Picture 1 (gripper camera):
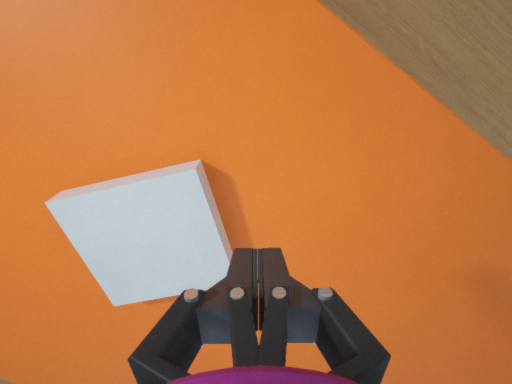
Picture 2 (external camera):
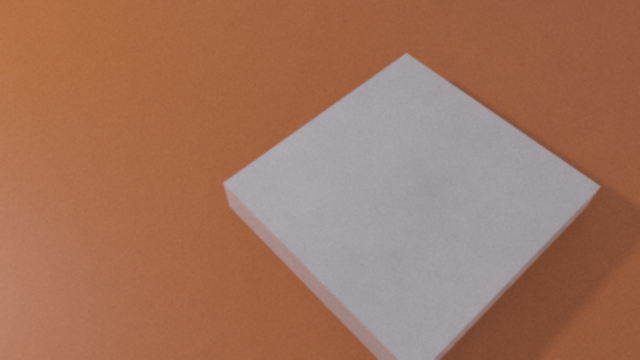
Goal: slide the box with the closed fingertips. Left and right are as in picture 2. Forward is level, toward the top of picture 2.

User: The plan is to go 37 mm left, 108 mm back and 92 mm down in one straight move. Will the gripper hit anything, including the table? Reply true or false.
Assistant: false
